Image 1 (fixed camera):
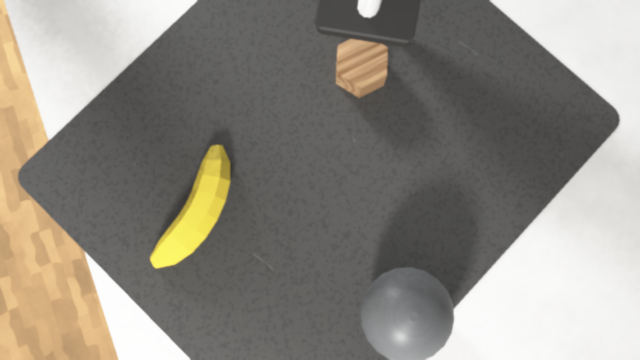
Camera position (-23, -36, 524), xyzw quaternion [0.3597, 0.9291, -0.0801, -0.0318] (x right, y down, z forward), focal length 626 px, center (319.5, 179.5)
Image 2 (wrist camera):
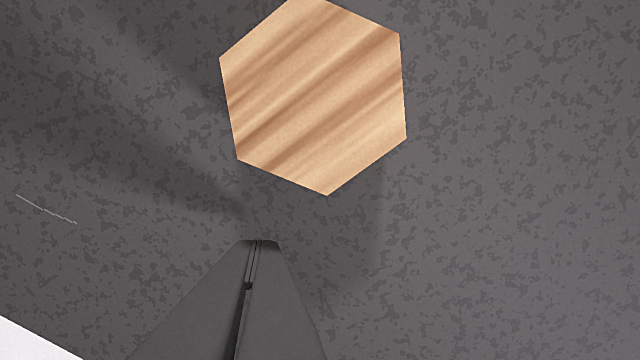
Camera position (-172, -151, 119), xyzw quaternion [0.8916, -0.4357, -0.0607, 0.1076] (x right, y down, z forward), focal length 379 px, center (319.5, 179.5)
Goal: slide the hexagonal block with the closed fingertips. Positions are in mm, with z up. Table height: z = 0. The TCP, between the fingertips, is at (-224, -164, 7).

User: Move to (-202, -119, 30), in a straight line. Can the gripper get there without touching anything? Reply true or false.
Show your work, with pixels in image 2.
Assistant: Path of the gripper's tip: (257, 243) to (138, 104)
Height above the table: 7 mm to 30 mm
Nothing is in the way.
Answer: true

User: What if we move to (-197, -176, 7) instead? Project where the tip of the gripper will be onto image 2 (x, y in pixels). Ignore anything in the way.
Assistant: (339, 201)

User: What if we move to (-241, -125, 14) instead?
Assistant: (114, 221)
